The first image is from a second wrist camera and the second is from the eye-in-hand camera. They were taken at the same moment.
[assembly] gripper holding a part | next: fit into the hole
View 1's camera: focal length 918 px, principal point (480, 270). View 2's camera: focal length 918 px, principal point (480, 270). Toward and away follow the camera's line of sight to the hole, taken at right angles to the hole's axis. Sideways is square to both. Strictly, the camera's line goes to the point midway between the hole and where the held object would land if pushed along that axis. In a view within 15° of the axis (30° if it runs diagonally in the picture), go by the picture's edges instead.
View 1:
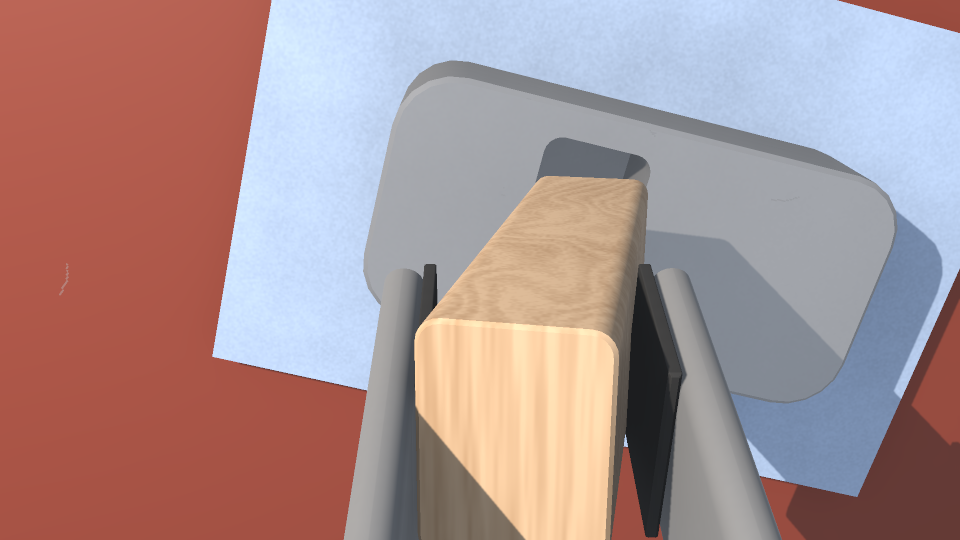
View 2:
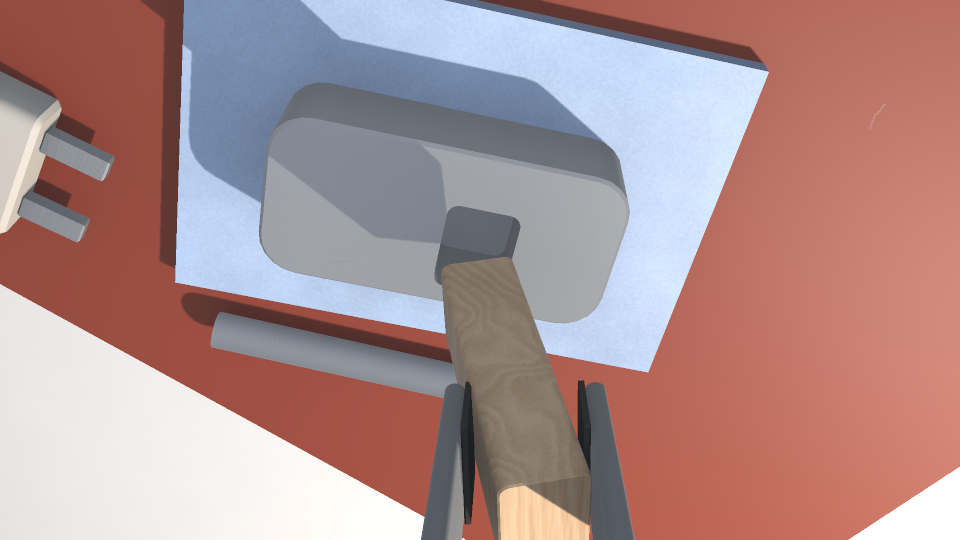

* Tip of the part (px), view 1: (588, 250)
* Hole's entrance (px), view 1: (582, 214)
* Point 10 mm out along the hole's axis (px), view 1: (589, 231)
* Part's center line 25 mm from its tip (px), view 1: (568, 302)
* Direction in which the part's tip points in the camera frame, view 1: [0.21, -0.27, 0.94]
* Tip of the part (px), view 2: (478, 298)
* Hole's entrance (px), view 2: (476, 251)
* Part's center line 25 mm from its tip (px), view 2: (500, 371)
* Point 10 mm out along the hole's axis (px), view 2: (474, 274)
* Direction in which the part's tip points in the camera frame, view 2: [-0.18, -0.58, 0.80]
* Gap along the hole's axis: 20 mm
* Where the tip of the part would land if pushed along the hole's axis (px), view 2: (481, 252)
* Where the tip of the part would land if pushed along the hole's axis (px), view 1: (574, 213)
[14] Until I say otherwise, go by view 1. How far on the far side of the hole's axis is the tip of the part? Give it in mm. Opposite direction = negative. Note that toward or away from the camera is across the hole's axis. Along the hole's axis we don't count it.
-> -1
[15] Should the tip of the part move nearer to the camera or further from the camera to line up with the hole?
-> Further
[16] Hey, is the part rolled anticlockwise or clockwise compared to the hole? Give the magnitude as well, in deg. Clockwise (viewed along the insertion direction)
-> Anticlockwise, 14°
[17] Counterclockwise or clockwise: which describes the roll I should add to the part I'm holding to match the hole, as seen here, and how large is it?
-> Clockwise, 14°.
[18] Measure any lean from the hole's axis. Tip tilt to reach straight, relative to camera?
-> 8° toward the camera.
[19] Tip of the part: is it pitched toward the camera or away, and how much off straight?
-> Away, 8°
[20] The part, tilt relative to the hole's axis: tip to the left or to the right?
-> Right
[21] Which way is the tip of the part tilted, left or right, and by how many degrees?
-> Right, 10 degrees
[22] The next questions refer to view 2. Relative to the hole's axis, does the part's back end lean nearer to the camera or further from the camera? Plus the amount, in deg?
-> Further, 2°
